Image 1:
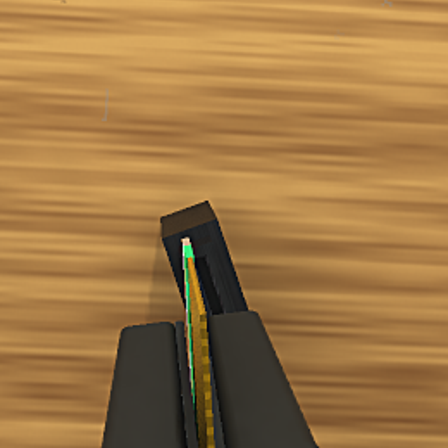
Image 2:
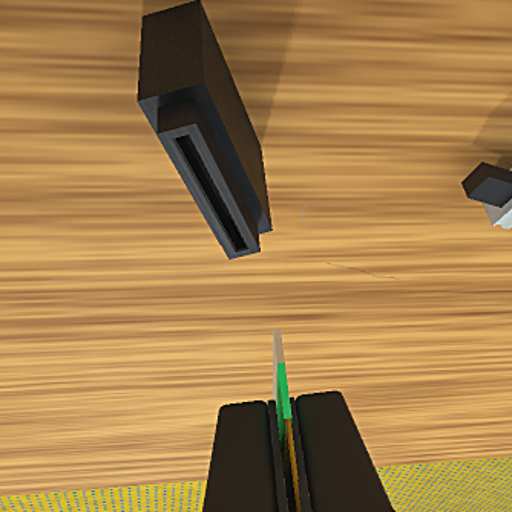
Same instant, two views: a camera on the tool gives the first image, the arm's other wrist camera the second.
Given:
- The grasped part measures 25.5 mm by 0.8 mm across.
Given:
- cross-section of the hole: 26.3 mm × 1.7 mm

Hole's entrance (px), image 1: (228, 344)
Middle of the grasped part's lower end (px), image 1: (192, 350)
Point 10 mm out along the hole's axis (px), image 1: (236, 370)
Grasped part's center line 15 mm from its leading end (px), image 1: (201, 405)
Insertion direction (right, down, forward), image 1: [-0.05, 0.08, 1.00]
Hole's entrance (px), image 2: (214, 199)
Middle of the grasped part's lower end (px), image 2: (275, 379)
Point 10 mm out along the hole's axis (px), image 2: (217, 257)
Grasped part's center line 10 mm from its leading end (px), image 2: (285, 462)
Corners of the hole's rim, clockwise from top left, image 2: (175, 139), (187, 136), (246, 248), (236, 251)
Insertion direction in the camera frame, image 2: [-0.11, -0.71, 0.70]
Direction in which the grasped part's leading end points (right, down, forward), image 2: [-0.11, -0.71, 0.70]
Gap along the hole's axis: 0.024 m
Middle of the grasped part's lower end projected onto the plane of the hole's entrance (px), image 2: (258, 229)
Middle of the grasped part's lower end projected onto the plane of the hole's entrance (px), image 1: (183, 293)
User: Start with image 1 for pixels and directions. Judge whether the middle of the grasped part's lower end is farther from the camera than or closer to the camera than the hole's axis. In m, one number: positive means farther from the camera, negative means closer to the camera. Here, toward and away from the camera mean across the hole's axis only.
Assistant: -0.009
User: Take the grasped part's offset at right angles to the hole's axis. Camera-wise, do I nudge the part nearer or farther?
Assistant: farther
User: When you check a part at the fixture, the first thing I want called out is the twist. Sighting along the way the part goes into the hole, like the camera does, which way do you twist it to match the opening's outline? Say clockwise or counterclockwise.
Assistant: counterclockwise
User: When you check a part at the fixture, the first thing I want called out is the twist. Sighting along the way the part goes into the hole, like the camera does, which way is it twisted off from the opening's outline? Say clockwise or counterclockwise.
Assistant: clockwise
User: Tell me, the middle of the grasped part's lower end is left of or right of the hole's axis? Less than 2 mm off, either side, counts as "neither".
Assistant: Left
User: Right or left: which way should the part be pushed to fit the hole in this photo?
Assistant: It should be pushed to the right.
